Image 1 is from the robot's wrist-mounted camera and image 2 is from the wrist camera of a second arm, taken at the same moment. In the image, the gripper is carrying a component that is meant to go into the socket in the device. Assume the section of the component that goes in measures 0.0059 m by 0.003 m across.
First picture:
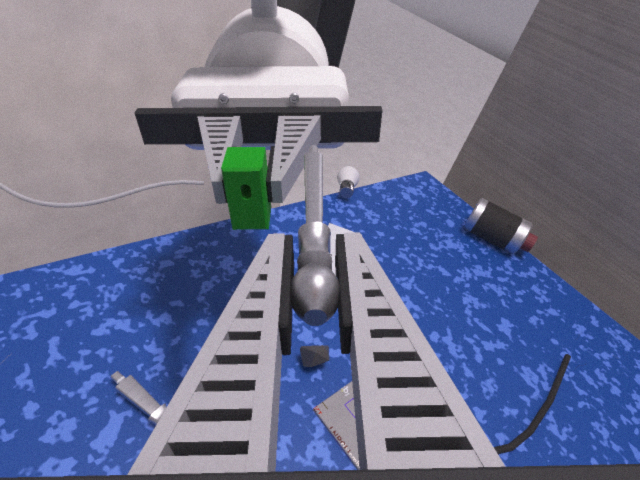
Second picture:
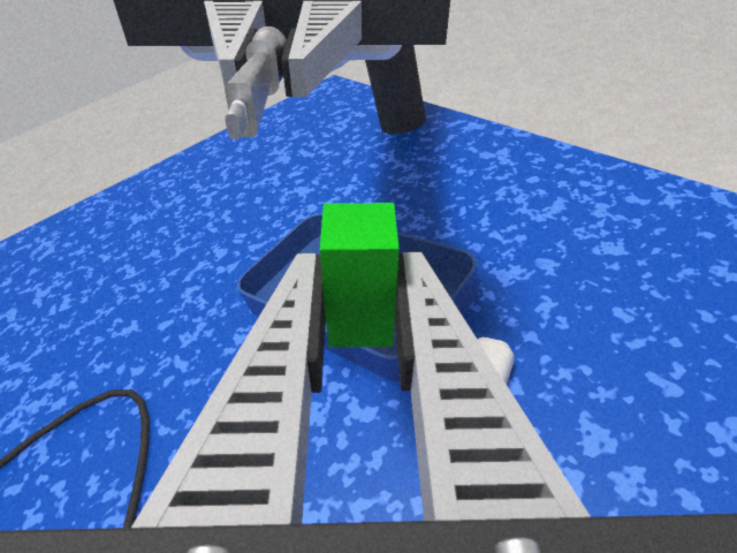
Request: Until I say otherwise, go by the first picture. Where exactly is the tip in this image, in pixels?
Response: (313, 152)
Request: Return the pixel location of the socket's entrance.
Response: (246, 192)
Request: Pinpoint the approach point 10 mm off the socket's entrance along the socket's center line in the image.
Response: (242, 208)
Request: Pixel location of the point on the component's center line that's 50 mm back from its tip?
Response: (314, 271)
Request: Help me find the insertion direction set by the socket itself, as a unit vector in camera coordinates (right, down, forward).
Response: [-0.02, -0.66, 0.75]
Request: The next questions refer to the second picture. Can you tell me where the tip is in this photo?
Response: (233, 126)
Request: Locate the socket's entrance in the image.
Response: (356, 237)
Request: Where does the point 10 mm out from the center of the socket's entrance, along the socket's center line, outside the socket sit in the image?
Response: (356, 211)
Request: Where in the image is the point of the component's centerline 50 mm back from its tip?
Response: (267, 59)
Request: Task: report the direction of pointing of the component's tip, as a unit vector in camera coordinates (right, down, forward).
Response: [0.02, 0.64, -0.77]
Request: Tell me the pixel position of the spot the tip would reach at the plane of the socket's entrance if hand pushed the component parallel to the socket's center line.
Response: (223, 150)
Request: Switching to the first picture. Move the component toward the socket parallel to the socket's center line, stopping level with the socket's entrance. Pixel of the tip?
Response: (313, 137)
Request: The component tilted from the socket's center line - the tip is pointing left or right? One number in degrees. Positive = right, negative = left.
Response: -1
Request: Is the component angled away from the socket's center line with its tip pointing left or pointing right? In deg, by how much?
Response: Left, 1°
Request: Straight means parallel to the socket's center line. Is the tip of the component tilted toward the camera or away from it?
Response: toward
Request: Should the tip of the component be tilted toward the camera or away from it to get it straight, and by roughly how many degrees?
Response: Away from the camera, 4°
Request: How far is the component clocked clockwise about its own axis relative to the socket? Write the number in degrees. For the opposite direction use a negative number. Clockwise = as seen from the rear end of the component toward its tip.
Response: 0
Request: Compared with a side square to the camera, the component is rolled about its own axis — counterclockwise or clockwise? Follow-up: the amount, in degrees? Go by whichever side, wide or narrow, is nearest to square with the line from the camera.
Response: 0°
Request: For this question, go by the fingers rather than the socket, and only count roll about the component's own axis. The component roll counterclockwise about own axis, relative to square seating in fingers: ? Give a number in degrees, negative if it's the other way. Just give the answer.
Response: 0
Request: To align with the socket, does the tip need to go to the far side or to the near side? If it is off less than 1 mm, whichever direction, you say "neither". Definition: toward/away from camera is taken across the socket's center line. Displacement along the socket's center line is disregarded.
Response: Far side
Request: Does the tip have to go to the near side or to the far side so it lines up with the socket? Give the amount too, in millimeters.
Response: Far side, 25.6 mm
